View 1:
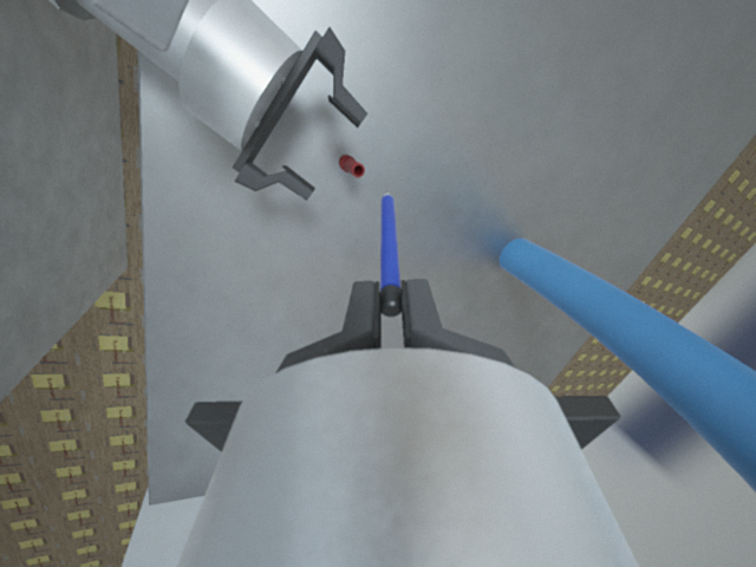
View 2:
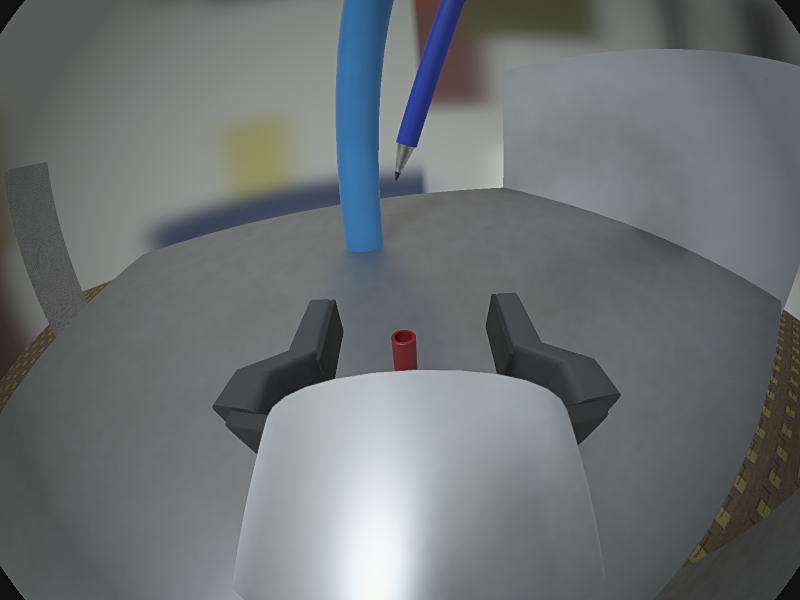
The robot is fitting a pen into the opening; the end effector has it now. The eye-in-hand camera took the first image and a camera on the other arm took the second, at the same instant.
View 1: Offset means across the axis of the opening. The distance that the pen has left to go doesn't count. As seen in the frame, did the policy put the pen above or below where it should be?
Below
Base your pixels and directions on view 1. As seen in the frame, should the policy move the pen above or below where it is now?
Above
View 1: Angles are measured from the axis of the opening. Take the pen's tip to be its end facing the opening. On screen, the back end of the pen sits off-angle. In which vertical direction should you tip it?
Up
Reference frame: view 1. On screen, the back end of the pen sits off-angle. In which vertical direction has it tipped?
Down
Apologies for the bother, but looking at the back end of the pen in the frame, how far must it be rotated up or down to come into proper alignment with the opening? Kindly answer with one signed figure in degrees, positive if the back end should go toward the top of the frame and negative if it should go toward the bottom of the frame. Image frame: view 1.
+9.1°
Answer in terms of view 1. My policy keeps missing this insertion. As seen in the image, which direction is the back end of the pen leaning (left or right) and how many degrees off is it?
Left, 18.9 degrees
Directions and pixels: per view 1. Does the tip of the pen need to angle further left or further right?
Further left
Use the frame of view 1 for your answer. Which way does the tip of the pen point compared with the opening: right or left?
Right
